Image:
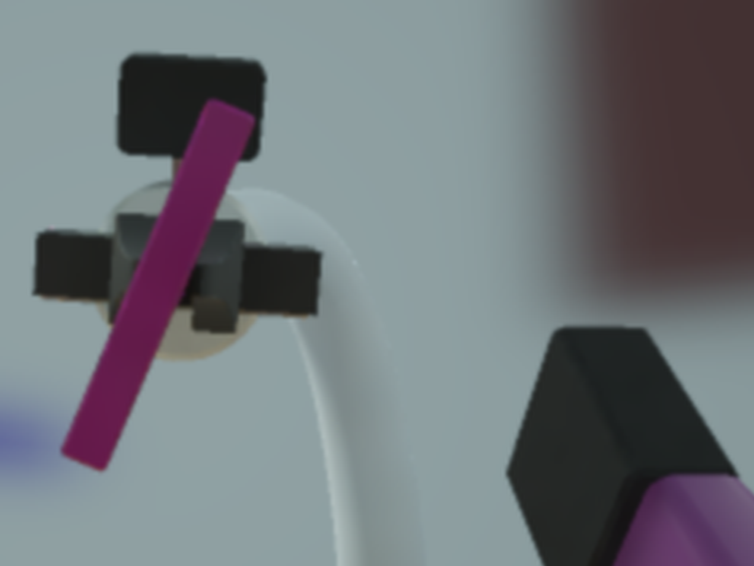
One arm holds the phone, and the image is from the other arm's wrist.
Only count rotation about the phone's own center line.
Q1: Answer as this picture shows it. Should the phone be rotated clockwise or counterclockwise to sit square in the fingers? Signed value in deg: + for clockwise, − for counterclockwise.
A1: -19
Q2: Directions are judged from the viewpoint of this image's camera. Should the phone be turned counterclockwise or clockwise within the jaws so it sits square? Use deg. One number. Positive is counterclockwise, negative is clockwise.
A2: 19
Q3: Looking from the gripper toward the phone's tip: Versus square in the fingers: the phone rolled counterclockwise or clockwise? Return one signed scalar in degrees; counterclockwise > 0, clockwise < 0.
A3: 19
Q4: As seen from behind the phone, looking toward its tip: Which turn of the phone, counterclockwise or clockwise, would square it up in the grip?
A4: clockwise
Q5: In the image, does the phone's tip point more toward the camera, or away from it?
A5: toward
